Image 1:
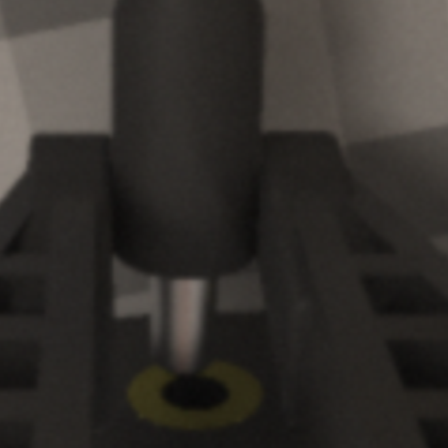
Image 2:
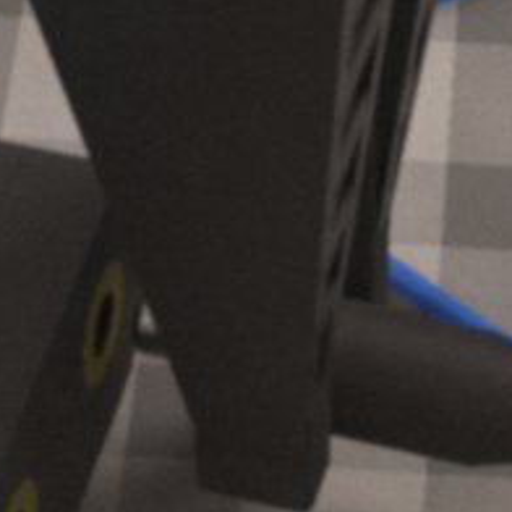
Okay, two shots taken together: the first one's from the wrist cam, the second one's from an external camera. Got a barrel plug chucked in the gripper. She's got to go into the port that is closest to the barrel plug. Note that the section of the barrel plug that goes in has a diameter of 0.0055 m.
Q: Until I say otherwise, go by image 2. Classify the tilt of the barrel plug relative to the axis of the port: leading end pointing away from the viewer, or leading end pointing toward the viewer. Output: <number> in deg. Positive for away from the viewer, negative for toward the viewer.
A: 1
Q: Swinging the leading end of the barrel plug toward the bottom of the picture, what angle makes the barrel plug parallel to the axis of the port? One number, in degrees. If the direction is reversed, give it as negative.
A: 1
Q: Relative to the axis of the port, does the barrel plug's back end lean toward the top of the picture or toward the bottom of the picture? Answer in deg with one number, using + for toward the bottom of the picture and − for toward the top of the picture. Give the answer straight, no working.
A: 1
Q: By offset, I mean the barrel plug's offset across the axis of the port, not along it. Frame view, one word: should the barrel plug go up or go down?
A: down
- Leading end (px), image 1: (182, 364)
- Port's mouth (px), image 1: (195, 393)
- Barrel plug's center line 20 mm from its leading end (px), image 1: (186, 144)
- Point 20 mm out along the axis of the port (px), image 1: (193, 176)
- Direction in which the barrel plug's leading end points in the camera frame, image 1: [0.00, 0.93, 0.37]
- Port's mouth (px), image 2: (103, 324)
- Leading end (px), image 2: (138, 321)
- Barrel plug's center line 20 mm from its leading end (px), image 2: (360, 371)
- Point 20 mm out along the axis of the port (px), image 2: (326, 371)
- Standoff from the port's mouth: 2.9 mm
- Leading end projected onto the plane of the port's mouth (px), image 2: (106, 314)
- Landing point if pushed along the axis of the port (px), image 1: (182, 394)
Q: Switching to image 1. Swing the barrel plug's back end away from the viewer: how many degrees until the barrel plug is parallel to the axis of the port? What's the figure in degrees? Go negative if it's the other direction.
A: 0
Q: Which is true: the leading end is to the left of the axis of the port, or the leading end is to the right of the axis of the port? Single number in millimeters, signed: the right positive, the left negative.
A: -1.0
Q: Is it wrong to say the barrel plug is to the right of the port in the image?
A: Yes
